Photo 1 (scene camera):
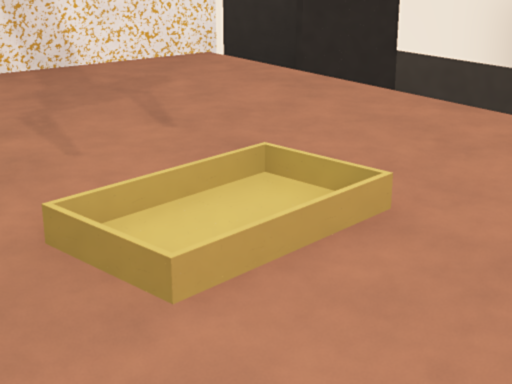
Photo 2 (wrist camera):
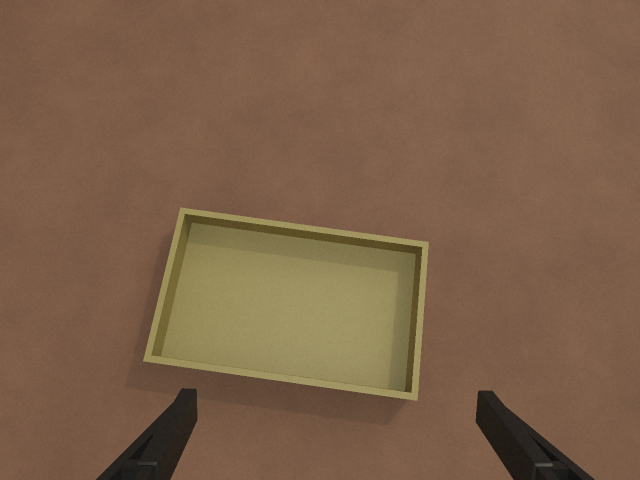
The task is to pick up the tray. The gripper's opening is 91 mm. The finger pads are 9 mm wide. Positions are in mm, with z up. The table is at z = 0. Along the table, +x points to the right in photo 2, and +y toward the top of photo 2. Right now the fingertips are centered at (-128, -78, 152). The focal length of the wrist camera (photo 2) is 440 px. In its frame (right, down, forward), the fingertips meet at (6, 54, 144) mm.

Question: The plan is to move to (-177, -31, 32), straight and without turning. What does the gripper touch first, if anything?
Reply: Nothing
